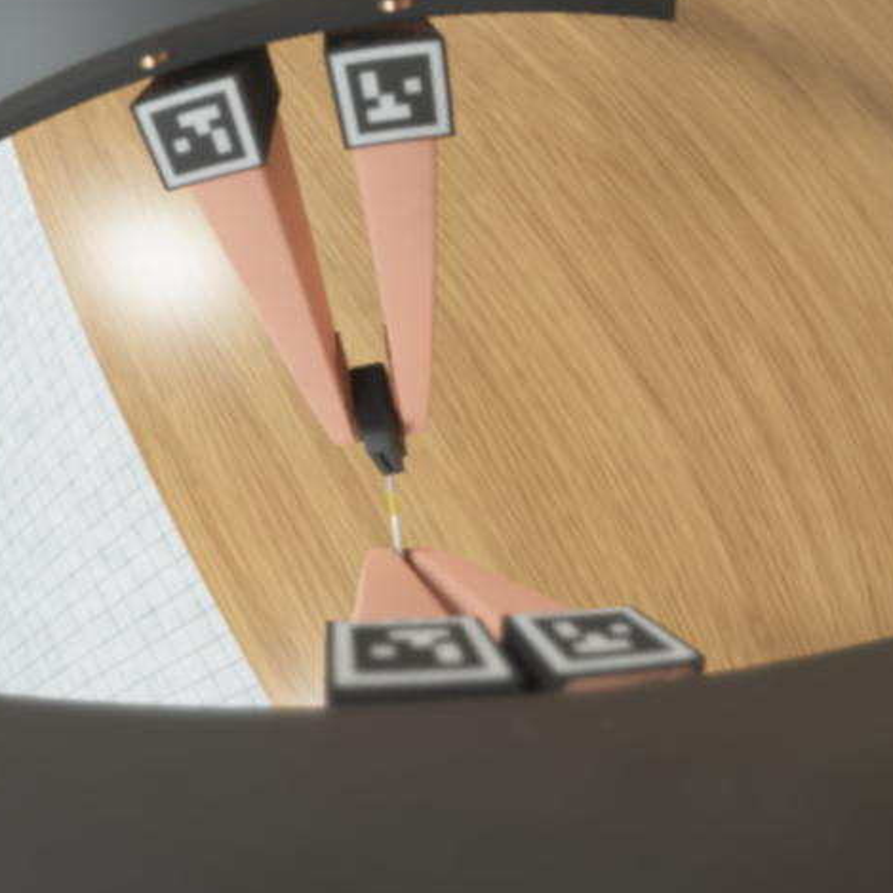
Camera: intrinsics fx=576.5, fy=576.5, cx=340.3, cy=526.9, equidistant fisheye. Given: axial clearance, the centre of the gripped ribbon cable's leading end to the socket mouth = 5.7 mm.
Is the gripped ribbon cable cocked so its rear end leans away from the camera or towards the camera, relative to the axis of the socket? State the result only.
away
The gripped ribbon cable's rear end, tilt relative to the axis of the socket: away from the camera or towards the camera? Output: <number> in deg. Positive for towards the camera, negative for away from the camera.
-11
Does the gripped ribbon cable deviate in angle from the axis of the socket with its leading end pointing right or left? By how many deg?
right, 1 degree
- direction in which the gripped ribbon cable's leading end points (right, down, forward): [-0.12, -0.99, -0.02]
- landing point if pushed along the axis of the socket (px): (386, 456)
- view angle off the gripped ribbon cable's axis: 87 degrees
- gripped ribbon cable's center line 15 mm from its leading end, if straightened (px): (396, 533)
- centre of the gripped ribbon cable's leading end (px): (389, 477)
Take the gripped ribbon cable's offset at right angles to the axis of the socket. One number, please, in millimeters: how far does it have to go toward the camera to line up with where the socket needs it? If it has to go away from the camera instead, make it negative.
-7 mm
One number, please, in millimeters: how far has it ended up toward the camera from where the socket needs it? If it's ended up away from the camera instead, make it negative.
+7 mm
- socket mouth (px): (386, 463)
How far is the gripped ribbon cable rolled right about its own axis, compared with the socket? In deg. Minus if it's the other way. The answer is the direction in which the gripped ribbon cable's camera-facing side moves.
11
